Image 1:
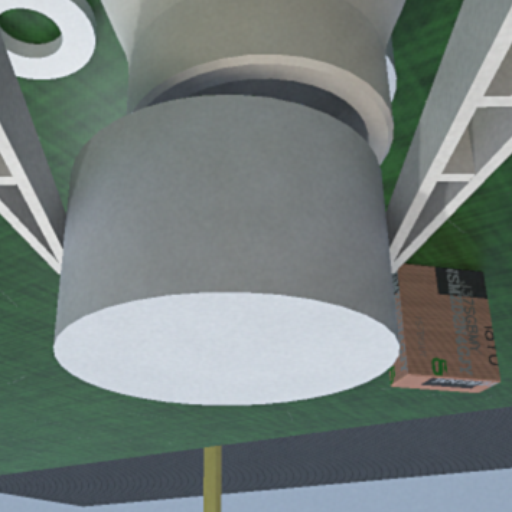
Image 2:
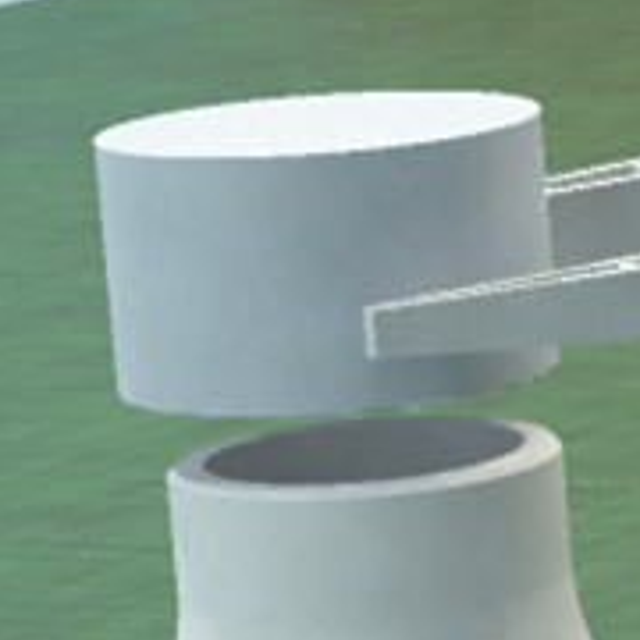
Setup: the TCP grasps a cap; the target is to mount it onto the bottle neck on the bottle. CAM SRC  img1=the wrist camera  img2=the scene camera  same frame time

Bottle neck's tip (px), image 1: (257, 152)
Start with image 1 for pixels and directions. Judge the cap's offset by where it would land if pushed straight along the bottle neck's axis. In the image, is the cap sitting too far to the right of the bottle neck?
No
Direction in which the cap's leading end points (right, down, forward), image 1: [0.01, -0.92, 0.40]
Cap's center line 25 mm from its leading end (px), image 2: (319, 139)
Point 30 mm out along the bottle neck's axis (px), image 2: (339, 167)
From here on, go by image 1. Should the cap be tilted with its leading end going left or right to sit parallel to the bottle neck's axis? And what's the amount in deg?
Right, 0.1°
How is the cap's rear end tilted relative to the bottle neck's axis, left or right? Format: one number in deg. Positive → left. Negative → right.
-0.1
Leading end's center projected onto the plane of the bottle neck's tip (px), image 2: (345, 445)
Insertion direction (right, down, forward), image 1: [0.02, -0.92, 0.40]
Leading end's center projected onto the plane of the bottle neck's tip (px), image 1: (224, 152)
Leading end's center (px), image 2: (339, 376)
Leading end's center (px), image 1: (224, 193)
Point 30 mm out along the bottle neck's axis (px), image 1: (261, 332)
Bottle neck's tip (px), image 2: (364, 452)
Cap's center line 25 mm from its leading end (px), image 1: (224, 348)
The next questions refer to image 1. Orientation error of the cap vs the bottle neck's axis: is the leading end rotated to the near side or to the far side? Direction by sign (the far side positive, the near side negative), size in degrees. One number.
0.1
